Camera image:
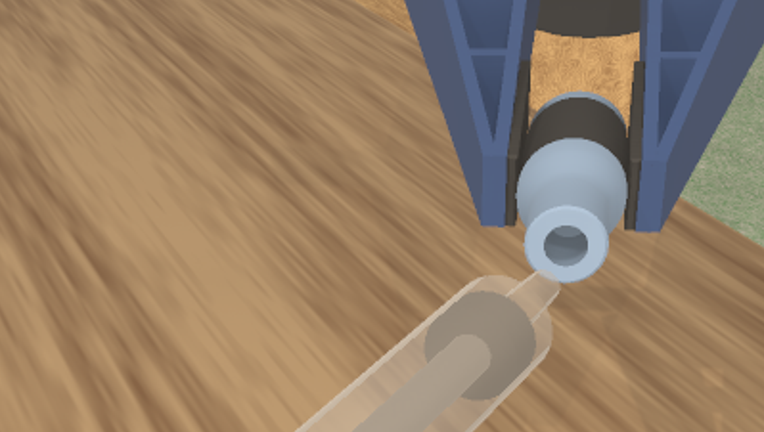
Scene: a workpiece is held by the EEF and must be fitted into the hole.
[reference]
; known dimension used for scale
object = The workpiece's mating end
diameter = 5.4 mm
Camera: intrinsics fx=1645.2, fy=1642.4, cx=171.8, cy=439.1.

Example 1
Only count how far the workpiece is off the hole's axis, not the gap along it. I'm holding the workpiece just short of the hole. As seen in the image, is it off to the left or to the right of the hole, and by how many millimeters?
To the left, 2.2 mm
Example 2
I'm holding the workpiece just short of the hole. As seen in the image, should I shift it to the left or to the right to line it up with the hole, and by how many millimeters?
To the right, 2.2 mm
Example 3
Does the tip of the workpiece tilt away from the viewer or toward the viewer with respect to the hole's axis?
toward
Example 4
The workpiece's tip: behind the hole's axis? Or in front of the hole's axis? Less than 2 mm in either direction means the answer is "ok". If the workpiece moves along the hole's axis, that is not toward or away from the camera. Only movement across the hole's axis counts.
behind
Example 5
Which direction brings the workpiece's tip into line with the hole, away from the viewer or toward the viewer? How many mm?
toward, 2.5 mm
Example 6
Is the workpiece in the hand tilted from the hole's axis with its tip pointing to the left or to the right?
right
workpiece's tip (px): (544, 285)
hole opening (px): (565, 246)
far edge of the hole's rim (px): (563, 266)
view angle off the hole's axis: 19.9°
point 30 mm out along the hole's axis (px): (557, 331)
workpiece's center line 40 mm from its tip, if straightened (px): (527, 415)
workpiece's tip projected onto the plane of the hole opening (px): (547, 262)
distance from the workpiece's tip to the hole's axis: 3.4 mm
